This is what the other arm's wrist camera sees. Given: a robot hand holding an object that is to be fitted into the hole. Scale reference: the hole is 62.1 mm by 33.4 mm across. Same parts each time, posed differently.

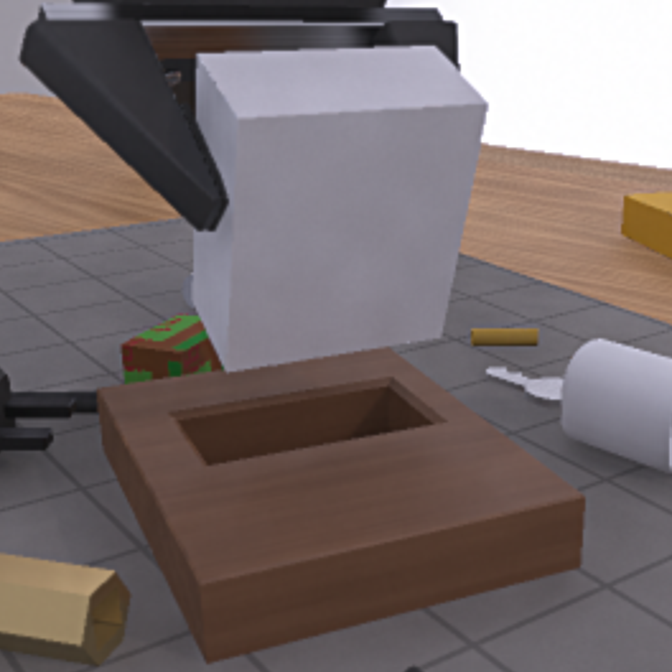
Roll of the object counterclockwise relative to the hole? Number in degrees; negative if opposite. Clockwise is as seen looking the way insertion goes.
1
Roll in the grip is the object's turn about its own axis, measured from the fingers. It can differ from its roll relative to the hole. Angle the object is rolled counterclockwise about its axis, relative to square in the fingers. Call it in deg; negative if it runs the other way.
-10
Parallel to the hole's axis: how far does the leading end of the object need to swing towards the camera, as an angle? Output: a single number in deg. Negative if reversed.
20
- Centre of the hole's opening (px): (307, 417)
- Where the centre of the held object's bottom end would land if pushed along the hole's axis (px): (321, 417)
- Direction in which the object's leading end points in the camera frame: [-0.17, 0.74, 0.65]

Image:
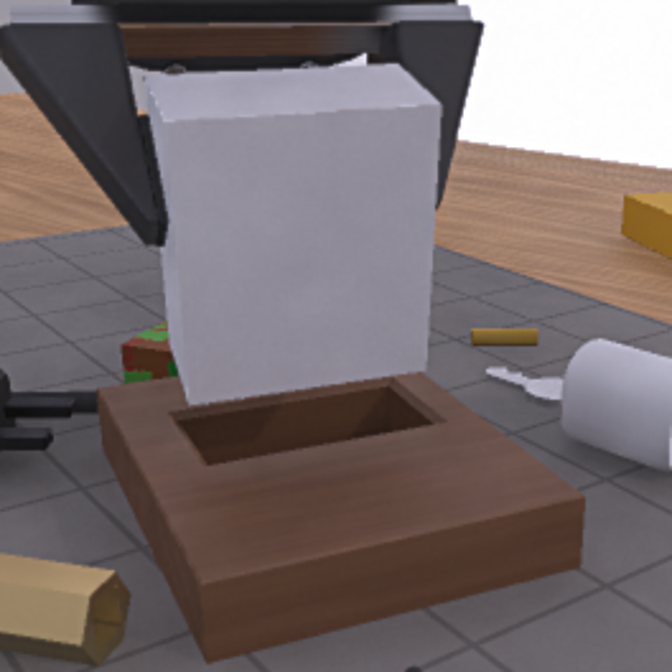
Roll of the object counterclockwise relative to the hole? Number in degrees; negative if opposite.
-5
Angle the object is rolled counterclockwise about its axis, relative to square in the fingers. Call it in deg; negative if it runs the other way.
-1
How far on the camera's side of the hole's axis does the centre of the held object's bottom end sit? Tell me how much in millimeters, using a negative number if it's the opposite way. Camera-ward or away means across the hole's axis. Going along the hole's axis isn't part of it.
15
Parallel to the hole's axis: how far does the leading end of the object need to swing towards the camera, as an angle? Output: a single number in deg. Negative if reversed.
11
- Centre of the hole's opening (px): (307, 417)
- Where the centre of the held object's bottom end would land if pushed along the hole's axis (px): (300, 440)
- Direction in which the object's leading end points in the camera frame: [-0.06, 0.83, 0.56]

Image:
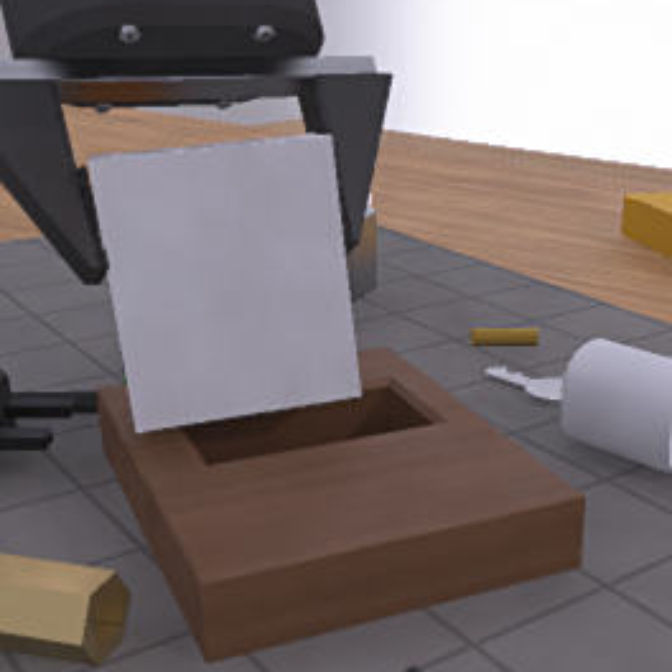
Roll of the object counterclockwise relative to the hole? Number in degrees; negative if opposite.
-9
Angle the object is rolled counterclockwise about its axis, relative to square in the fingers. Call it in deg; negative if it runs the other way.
-14
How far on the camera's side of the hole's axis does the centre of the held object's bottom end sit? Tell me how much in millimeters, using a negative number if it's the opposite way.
-4
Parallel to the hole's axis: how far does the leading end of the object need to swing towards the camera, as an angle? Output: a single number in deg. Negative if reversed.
-7
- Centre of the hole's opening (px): (307, 417)
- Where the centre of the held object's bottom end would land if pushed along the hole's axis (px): (246, 414)
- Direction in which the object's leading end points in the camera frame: [0.09, 0.96, 0.28]

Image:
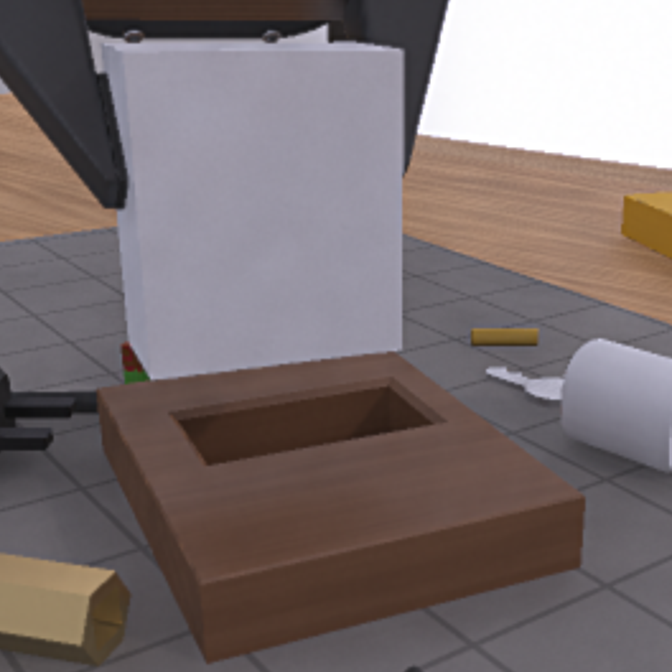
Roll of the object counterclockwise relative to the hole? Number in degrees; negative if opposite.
-2
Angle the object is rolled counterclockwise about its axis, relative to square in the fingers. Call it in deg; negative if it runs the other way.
0
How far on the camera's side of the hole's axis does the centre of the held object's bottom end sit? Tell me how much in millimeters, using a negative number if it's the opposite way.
27
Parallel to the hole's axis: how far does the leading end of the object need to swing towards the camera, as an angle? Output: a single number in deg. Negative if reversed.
-1
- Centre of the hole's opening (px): (307, 417)
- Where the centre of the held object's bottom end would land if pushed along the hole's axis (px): (271, 461)
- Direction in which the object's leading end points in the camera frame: [-0.02, 0.93, 0.36]

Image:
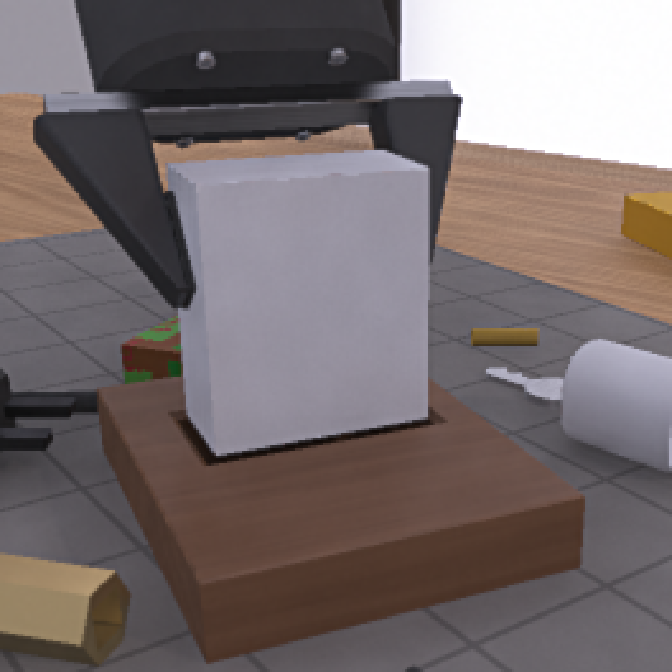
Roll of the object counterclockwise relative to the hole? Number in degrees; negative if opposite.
0
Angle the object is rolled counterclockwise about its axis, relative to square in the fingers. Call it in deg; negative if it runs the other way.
0
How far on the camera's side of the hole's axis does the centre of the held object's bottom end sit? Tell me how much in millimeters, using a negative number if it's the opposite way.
0
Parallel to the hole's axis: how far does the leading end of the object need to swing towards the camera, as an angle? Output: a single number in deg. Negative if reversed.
0
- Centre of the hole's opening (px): (307, 417)
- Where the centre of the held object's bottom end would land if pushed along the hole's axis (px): (307, 417)
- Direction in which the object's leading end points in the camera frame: [-0.02, 0.92, 0.39]
